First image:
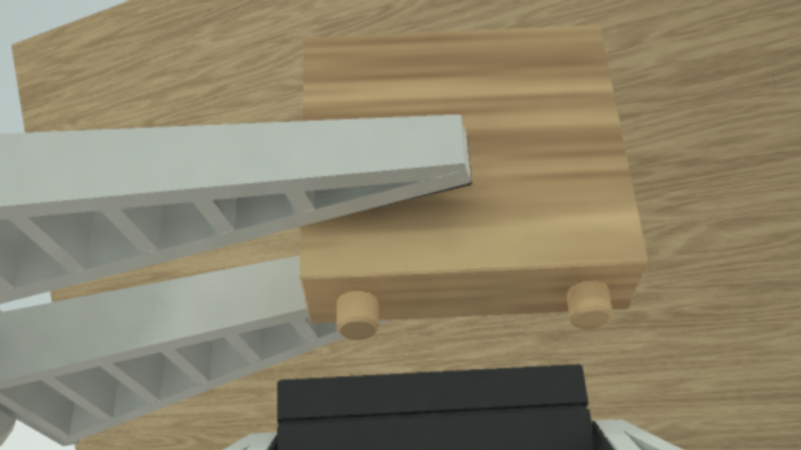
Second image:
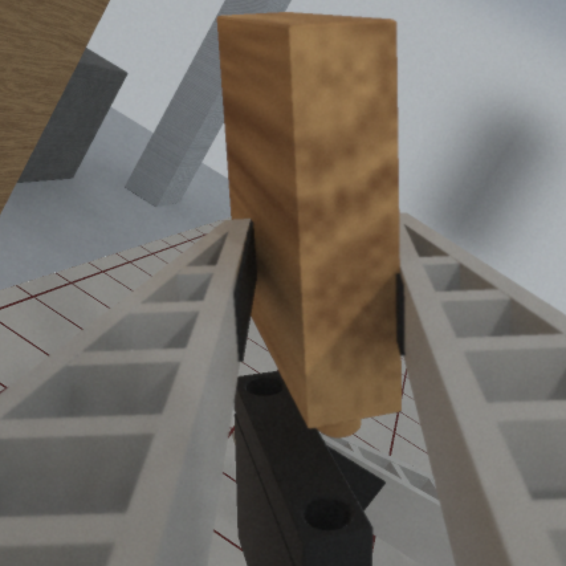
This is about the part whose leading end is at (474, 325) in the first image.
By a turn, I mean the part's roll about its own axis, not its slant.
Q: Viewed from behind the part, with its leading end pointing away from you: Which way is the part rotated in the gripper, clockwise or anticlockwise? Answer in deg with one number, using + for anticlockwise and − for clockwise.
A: 15

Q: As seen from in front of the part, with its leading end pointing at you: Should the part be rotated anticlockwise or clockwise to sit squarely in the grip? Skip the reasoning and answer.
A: Anticlockwise
